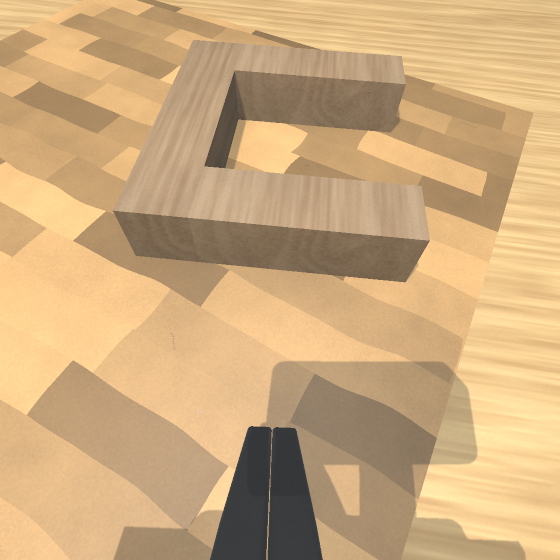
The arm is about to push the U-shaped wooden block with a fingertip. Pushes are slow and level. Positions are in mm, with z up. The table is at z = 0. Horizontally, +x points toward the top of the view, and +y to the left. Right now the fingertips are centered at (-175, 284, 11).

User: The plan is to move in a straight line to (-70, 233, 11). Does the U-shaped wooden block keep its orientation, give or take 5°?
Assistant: No

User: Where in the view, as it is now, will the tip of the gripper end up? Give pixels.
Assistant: (391, 179)

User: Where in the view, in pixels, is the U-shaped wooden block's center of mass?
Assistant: (263, 142)
